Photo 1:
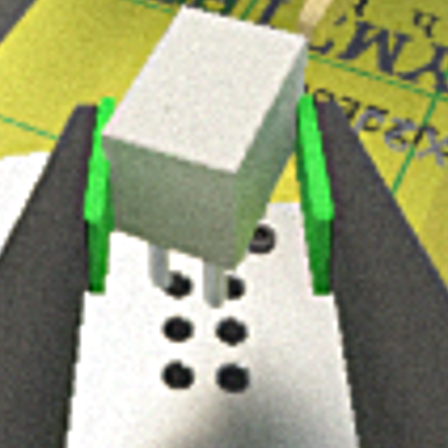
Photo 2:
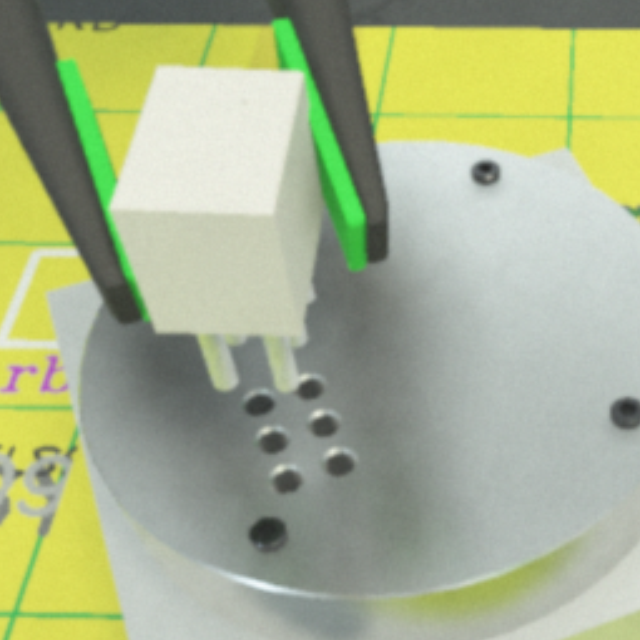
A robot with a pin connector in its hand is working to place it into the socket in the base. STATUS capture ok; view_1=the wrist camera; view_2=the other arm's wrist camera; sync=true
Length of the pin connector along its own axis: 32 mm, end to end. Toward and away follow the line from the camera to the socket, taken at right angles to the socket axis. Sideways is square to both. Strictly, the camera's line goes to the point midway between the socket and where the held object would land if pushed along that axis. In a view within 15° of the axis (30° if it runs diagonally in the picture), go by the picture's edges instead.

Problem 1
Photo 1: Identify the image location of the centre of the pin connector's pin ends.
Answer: [209, 246]
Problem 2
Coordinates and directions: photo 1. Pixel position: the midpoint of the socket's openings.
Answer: [204, 329]
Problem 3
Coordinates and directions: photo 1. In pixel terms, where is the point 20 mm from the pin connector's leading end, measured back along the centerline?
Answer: [208, 148]
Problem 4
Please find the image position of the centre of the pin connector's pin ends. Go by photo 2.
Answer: [265, 337]
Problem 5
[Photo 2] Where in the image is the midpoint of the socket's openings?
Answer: [298, 432]
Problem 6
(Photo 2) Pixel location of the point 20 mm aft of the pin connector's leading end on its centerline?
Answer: [234, 219]
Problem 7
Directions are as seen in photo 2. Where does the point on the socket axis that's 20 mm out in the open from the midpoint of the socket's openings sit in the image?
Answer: [265, 338]
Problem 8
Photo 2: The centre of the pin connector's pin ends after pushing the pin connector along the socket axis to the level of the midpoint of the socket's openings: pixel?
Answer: [297, 431]
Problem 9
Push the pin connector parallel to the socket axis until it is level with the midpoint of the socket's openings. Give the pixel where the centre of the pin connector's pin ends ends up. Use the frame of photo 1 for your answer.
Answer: [204, 330]
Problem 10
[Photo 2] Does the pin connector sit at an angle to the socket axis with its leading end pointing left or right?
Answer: Left
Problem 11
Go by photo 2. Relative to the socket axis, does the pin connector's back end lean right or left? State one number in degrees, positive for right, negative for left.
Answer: 3.0
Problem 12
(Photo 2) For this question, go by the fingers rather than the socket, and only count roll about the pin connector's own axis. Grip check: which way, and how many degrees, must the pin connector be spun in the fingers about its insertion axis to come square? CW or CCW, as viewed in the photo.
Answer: CCW 23.0°
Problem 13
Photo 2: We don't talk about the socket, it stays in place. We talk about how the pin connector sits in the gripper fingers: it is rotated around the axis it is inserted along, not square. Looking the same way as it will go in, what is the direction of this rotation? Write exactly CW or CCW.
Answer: CW
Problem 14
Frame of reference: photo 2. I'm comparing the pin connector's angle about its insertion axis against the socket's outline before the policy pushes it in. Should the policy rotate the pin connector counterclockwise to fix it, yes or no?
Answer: Yes.
